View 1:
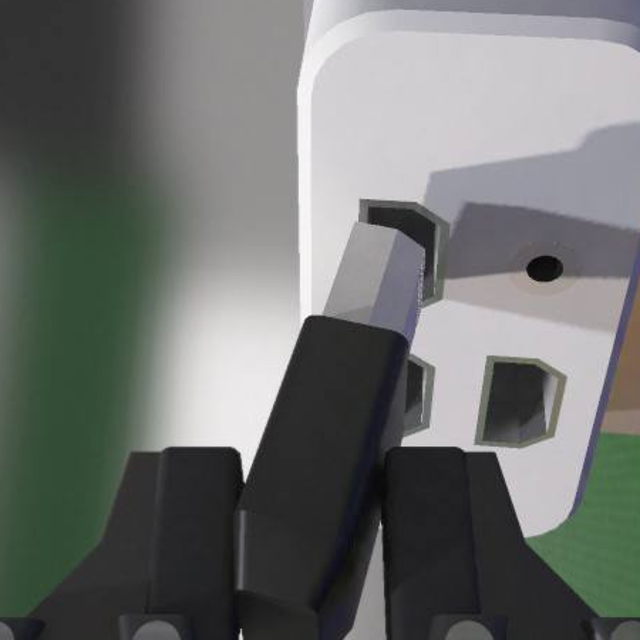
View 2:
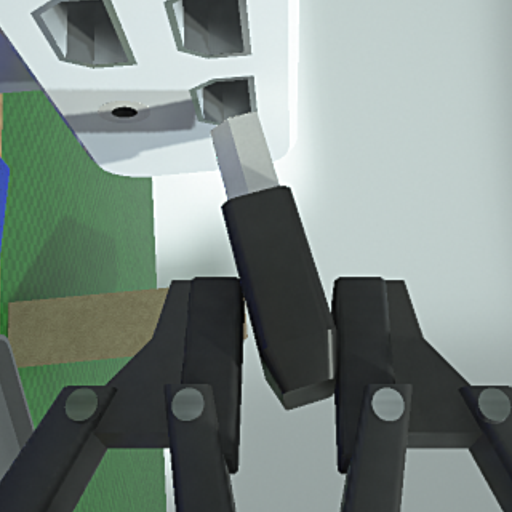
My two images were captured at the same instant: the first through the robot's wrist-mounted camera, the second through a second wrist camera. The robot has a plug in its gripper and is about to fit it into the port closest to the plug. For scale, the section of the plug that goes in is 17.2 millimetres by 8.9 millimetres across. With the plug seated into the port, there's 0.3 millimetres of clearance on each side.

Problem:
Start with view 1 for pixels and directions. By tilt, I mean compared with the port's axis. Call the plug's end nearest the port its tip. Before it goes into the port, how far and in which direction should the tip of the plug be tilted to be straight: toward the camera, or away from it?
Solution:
7° away from the camera
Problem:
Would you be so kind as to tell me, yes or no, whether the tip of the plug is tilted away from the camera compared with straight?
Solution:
No
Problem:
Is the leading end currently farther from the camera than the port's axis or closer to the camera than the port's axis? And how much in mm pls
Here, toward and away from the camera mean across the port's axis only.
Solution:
3 mm closer
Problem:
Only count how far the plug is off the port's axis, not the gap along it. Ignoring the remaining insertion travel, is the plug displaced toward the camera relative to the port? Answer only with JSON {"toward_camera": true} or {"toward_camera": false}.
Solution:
{"toward_camera": true}
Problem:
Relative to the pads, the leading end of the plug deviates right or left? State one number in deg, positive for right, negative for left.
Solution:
16
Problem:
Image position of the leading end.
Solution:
(389, 272)
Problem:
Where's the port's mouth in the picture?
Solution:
(401, 260)
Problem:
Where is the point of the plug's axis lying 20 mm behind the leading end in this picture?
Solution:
(349, 402)
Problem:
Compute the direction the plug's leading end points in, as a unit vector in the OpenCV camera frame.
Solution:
[0.27, -0.71, 0.65]
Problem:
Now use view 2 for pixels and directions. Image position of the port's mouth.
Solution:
(225, 103)
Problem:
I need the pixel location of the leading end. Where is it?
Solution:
(236, 140)
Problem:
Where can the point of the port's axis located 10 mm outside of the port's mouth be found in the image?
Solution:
(228, 152)
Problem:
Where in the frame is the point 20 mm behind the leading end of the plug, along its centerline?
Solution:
(264, 236)
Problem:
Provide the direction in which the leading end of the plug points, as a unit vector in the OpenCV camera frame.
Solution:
[-0.27, -0.82, 0.50]
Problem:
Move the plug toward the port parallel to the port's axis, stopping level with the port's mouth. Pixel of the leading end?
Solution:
(234, 110)
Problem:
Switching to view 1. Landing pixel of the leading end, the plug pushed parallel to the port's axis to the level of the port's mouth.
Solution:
(391, 240)
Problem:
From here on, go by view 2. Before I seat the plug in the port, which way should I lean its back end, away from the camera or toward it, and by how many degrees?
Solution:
Away from the camera, by 8 degrees.
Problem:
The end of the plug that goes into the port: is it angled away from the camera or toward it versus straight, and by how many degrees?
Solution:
Away from the camera, 8°
